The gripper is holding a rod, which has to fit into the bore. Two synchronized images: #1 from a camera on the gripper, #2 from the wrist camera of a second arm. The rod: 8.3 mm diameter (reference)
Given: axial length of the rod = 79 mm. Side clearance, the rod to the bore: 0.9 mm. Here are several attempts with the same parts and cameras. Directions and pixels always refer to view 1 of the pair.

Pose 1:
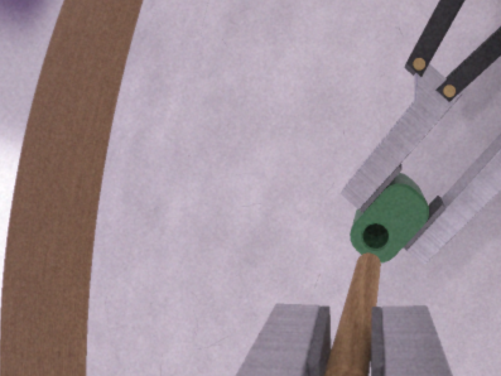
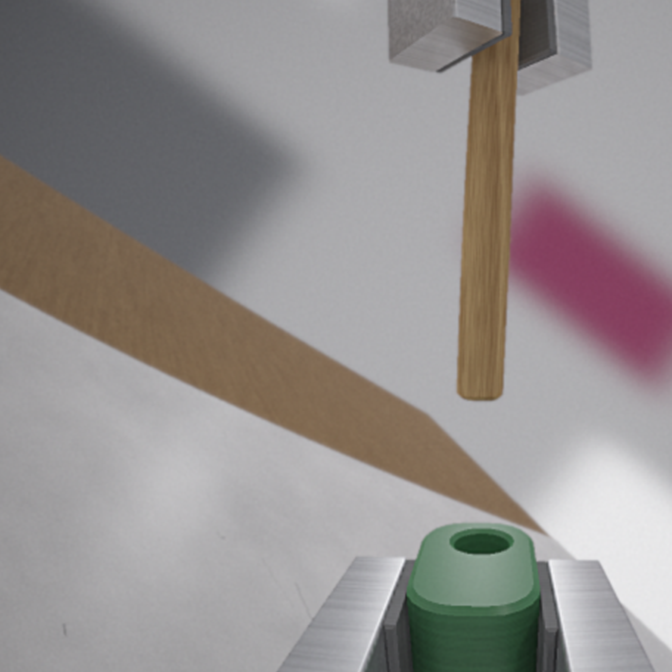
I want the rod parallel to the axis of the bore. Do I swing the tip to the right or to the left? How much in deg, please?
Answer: left, 1.6 deg

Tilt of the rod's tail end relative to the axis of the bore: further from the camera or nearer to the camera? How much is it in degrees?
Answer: nearer, 1.6 deg

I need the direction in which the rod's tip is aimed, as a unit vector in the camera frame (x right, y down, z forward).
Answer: [0.06, -0.10, 0.99]

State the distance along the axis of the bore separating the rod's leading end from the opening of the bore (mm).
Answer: 25.4 mm

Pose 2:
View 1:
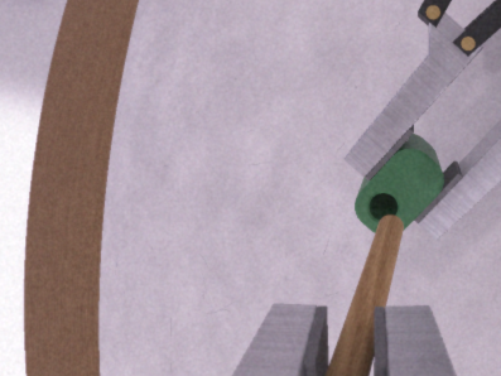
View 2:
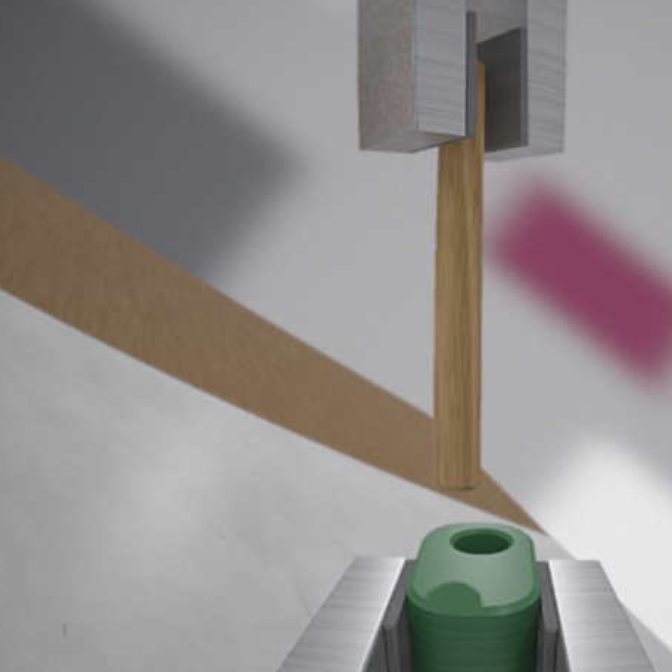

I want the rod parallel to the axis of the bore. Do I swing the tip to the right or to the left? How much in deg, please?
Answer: left, 4.2 deg

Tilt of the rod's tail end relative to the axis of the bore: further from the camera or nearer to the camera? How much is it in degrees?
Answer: further, 5.9 deg

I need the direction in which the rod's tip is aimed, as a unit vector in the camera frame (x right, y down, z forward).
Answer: [0.17, -0.33, 0.93]

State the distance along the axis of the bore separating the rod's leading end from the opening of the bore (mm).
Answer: 10.2 mm

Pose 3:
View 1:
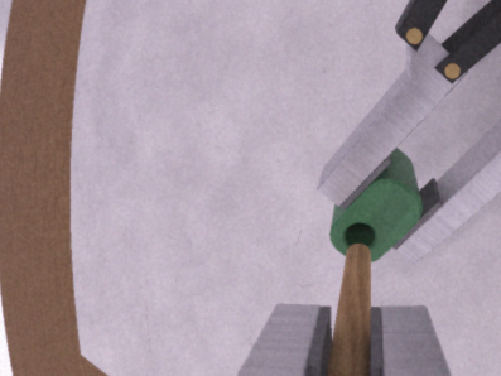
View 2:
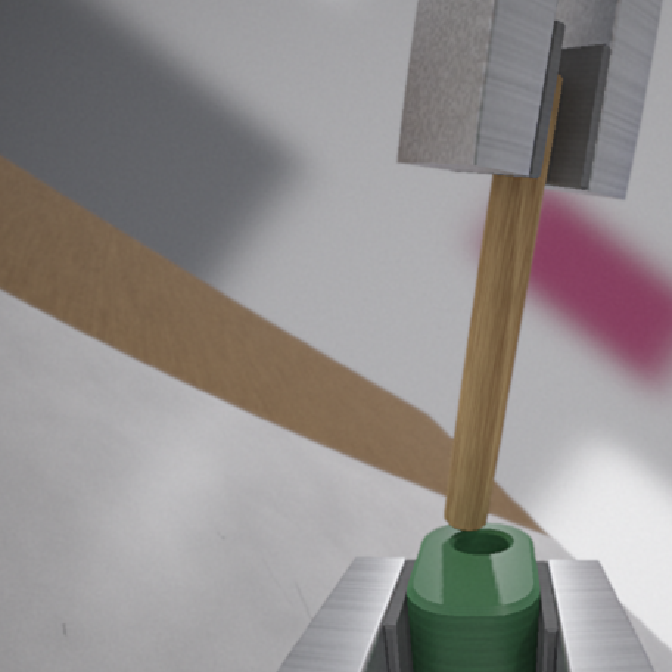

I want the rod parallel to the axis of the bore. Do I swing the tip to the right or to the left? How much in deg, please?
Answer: left, 0.7 deg

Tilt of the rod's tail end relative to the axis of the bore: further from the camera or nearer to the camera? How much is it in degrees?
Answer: nearer, 13.2 deg

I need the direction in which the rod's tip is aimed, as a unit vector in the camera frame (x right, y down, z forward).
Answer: [0.01, -0.16, 0.99]

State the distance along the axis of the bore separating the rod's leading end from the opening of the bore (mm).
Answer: 1.9 mm

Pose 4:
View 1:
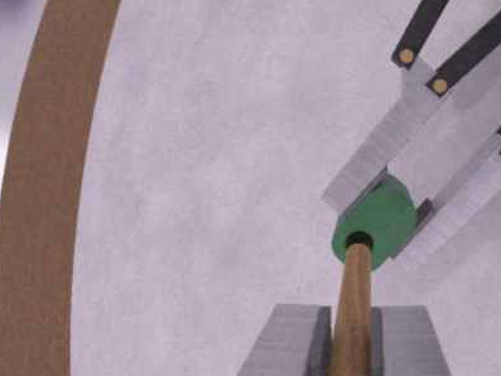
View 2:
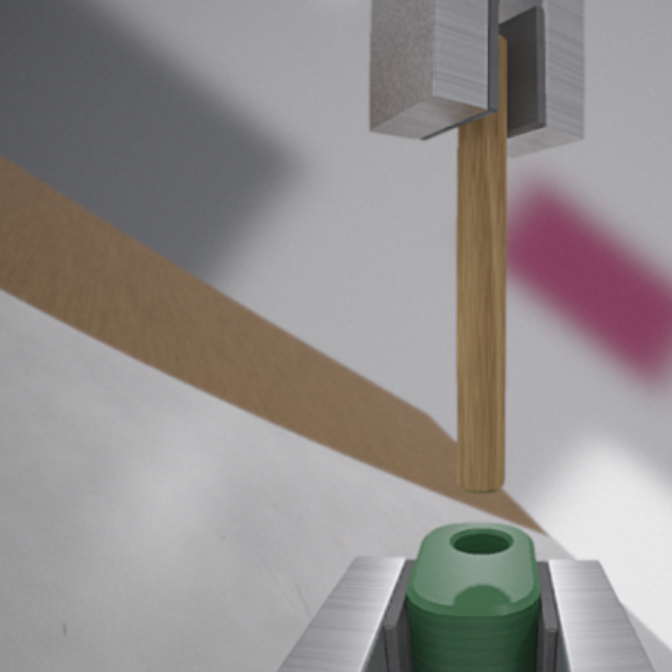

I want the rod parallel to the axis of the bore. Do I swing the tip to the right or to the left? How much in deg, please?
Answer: 0.0 deg

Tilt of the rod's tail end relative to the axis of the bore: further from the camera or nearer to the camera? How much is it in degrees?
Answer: 0.0 deg

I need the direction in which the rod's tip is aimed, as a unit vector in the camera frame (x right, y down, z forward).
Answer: [0.01, -0.16, 0.99]

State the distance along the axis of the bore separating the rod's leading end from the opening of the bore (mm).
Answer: 10.2 mm
